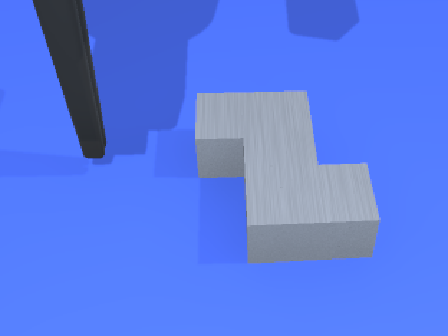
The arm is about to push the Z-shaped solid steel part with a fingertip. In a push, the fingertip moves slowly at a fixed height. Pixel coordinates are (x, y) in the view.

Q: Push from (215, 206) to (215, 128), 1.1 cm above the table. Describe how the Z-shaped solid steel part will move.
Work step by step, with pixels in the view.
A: In the view, it goes mostly up.
The center of mass is at (279, 171).
The push's line passes left of the center of mass.
Pushing up, left of the center of mass, turns it clockwise.
Answer: It slides, and turns clockwise by about 25° (seen from above).
